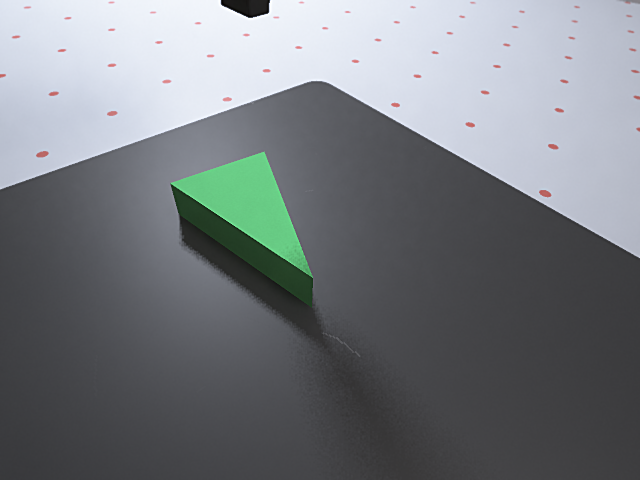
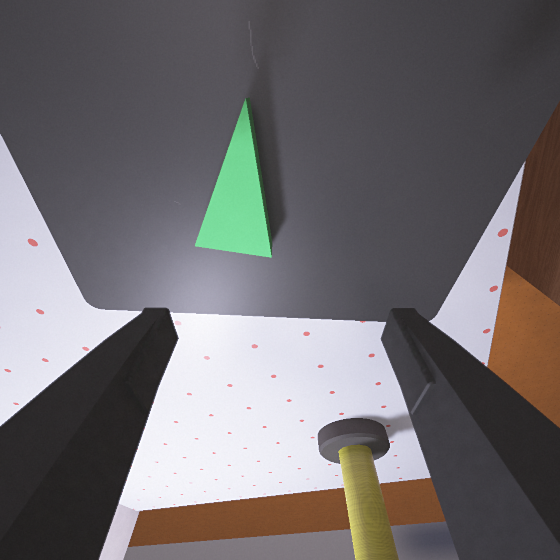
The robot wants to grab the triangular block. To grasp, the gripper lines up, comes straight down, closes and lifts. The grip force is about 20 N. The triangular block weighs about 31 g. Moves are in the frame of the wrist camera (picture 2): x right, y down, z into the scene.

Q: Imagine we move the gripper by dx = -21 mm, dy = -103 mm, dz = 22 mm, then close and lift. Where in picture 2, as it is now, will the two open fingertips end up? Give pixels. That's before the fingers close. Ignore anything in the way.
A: (149, 105) and (323, 105)

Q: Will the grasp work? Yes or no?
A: Yes

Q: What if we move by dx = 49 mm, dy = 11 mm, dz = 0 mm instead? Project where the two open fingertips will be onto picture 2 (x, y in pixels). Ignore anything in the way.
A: (296, 350) and (505, 351)

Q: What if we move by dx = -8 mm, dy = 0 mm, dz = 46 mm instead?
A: (192, 310) and (337, 310)

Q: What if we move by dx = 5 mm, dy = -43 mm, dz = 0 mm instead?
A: (187, 216) and (397, 217)

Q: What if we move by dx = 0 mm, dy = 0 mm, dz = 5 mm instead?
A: (178, 322) and (379, 322)

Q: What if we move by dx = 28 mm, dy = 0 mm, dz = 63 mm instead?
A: (257, 307) and (388, 307)

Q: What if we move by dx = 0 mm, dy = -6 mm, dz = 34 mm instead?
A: (200, 302) and (358, 303)

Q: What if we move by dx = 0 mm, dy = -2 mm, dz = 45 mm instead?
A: (206, 306) and (353, 307)
